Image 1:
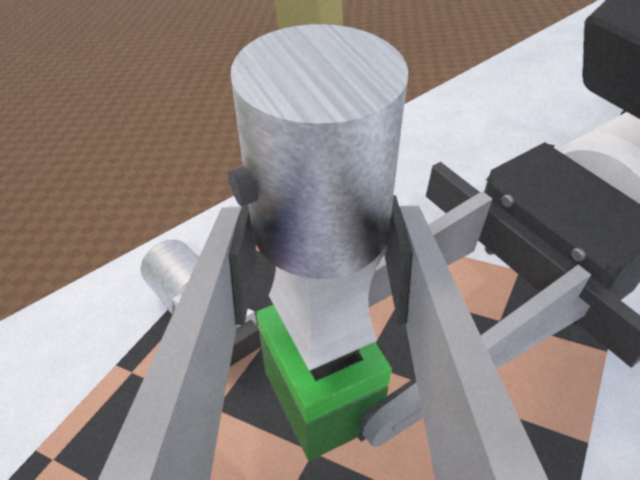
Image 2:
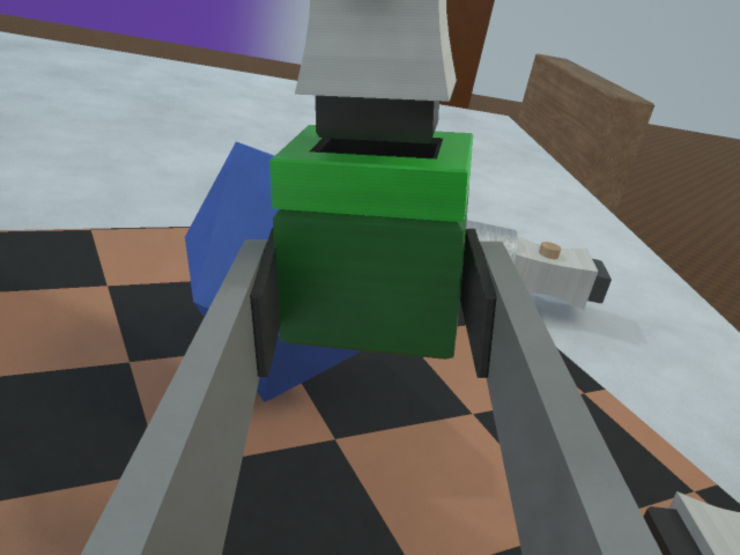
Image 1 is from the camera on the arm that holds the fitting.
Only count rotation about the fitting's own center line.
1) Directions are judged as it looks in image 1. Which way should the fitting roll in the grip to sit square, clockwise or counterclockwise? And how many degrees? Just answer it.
clockwise, 26°
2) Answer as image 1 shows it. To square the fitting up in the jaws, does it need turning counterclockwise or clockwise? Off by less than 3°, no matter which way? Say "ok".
clockwise
